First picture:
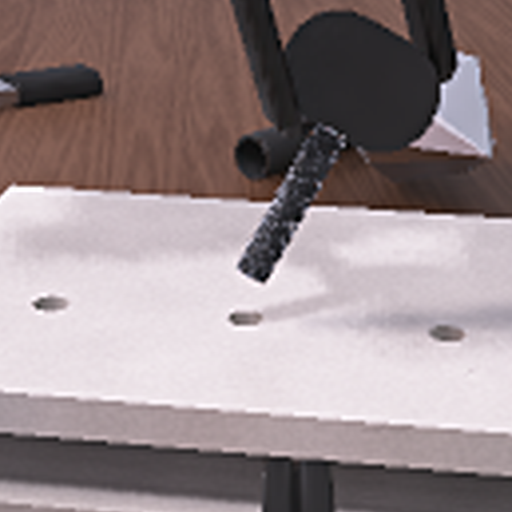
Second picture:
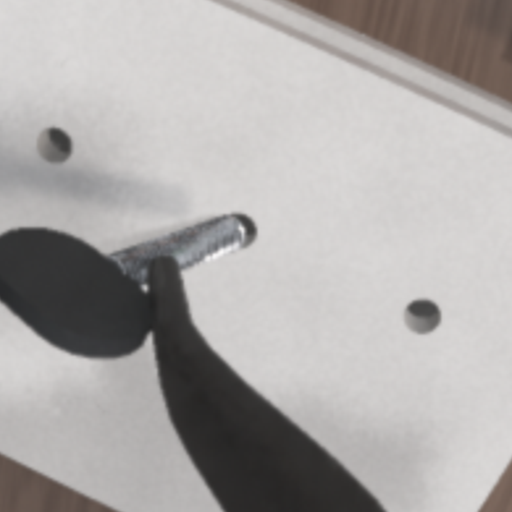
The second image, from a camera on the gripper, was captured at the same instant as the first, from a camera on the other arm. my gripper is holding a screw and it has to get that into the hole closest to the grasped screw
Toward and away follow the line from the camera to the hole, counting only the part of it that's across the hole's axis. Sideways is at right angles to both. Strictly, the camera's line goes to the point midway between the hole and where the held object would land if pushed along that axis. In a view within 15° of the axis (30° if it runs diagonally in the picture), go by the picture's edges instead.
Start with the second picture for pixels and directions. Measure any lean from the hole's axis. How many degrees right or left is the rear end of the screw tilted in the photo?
26° left.

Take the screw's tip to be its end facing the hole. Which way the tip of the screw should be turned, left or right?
It should be turned to the left.

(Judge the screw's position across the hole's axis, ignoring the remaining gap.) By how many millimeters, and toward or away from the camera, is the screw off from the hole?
2 mm toward the camera.

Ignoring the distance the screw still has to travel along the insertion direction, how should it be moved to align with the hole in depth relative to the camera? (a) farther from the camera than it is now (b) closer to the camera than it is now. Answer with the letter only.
a
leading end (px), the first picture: (250, 274)
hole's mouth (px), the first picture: (246, 318)
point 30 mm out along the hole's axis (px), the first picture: (250, 104)
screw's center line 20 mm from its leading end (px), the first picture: (324, 144)
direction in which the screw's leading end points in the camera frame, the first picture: [-0.49, 0.83, 0.27]
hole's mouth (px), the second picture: (238, 231)
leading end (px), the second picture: (229, 232)
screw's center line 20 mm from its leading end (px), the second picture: (124, 271)
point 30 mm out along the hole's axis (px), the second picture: (193, 318)
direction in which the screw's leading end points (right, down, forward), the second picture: [0.71, -0.17, 0.69]
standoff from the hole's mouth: 7 mm
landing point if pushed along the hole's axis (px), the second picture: (239, 214)
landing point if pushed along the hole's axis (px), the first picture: (249, 325)
